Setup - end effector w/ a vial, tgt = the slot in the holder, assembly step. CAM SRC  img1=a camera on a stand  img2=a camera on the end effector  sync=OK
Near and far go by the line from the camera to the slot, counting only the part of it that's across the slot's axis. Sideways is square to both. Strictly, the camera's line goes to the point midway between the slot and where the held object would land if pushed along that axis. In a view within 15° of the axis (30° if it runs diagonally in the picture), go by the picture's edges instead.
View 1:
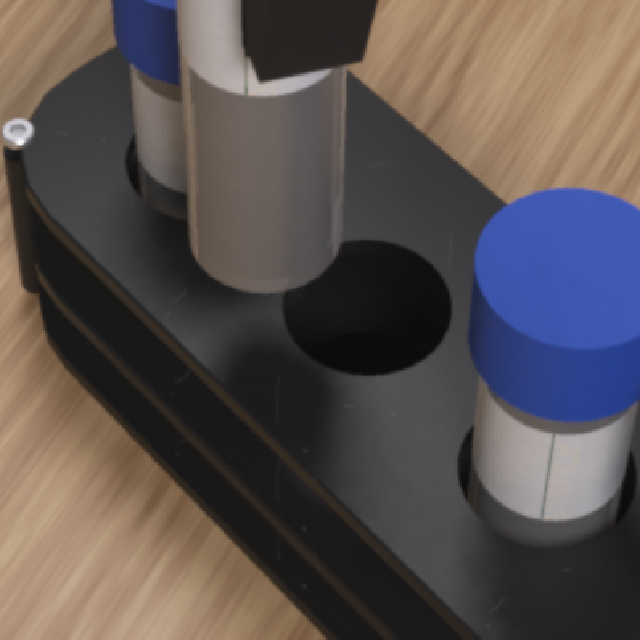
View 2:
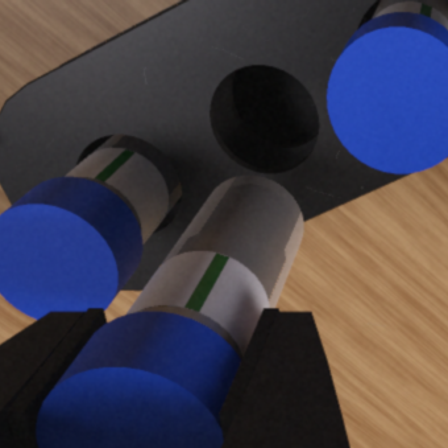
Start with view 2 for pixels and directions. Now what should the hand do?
Move the vial 8.6 mm to the left and 11.3 mm toward the viewer. Then slide it straight in.
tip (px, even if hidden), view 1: (265, 236)
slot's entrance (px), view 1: (367, 306)
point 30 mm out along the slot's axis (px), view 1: (373, 161)
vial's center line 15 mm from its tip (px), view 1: (264, 159)
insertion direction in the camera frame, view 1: [-0.02, 0.68, 0.73]
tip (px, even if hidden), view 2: (255, 221)
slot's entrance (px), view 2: (264, 120)
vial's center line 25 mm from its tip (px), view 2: (226, 274)
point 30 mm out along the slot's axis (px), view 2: (233, 166)
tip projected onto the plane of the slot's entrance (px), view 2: (274, 186)
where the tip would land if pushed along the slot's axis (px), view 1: (266, 333)
